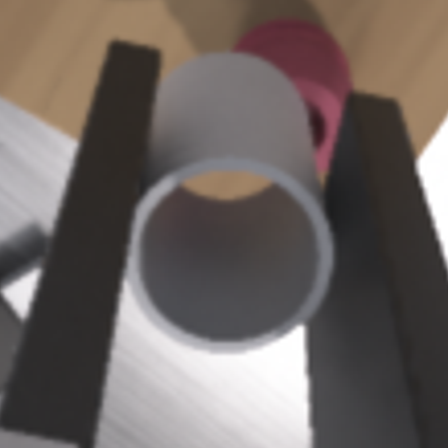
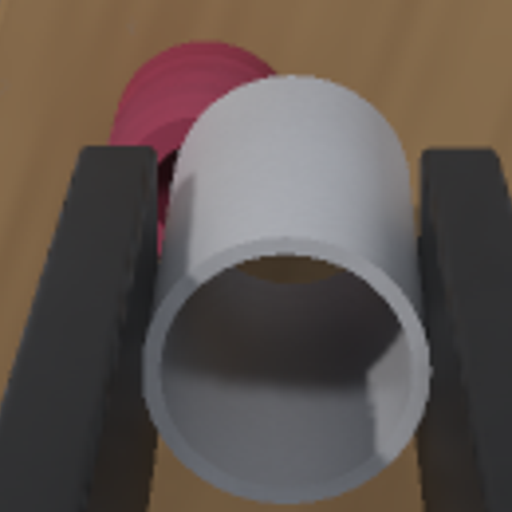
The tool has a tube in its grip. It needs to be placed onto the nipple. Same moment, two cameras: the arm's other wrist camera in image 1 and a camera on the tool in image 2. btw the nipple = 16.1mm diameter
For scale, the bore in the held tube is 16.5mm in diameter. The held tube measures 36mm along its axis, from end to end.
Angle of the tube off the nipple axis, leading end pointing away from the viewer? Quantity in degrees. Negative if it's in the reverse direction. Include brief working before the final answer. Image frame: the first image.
If it were straight, the tube would be seen about 21° from end-on
It's seen about 18° from end-on
Its back end leans 21 - 18 = 3° toward the viewer, so its leading end points away from the viewer
=> 3
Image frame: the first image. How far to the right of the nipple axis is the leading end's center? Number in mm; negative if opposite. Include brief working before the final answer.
Leading end at (225, 130), nipple at (292, 129)
Gap along the axis ≈ 2.0 mm
Pushed straight on, it lands at (226, 124)
Its miss has a component of 65.9 px to the left
Scale that way ≈ 8.67 px/mm
Offset = 65.9 / 8.67 = 7.6 mm
=> -7.6
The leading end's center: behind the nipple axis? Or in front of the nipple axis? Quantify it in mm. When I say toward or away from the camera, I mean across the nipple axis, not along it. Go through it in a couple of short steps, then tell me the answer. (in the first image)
The first image: leading end at (225, 130), nipple at (292, 129)
The second image: leading end at (291, 187), nipple at (197, 192)
Let g be the gap along the axis, d the offset away from the first image's camera, and s the offset to the right in the first image
s ≈ -7.6 mm
In the first image it looks -0.5 mm out along the axis: 0.35 g + 0.93 d + 0.06 s = -0.5
In the second image it looks -1.4 mm out along the axis: 0.3 g - 0.89 d + 0.35 s = -1.4
Solving: g = 1.9 mm, d = -0.8 mm
=> in front, 0.8 mm
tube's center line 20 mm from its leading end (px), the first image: (227, 193)
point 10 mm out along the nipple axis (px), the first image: (295, 162)
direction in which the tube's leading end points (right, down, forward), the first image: [-0.01, -0.14, 0.99]
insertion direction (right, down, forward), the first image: [0.00, -0.18, 0.98]
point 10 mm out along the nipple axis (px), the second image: (192, 231)
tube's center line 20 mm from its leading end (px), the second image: (288, 281)
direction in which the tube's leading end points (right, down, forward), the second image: [0.00, -0.26, 0.97]
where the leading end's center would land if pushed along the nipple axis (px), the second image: (291, 180)
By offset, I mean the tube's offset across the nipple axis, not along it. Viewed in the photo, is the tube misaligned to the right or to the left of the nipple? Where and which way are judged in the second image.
Right
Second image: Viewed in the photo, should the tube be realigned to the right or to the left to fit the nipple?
Left
